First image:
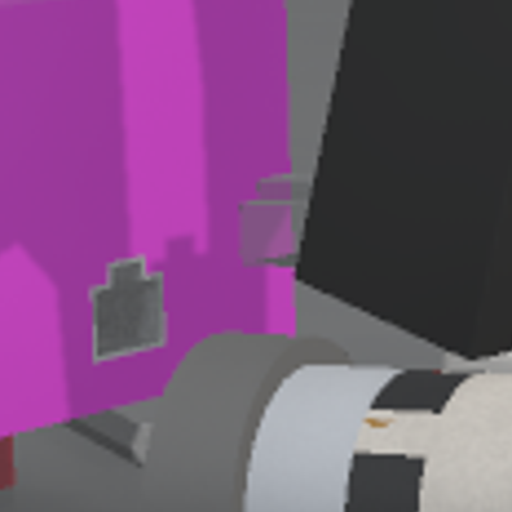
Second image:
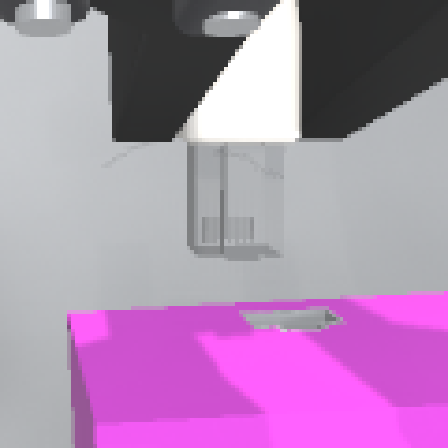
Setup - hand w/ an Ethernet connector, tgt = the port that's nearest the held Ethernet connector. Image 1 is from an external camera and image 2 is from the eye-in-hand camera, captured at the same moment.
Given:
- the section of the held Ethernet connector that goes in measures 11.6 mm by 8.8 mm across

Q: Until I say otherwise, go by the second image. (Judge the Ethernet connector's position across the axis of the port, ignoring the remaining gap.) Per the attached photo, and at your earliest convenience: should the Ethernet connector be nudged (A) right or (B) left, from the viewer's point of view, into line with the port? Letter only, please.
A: A
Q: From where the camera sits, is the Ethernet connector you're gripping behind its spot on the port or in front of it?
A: In front
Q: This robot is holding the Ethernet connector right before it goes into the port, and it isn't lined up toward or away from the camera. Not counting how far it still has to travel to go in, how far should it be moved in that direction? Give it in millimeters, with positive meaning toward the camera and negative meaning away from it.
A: -11.4 mm
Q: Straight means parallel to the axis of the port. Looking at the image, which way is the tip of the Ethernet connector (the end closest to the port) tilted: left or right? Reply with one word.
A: left
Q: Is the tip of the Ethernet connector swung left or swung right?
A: It's swung left.
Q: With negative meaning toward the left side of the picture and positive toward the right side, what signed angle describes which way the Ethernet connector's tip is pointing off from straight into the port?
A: -3°
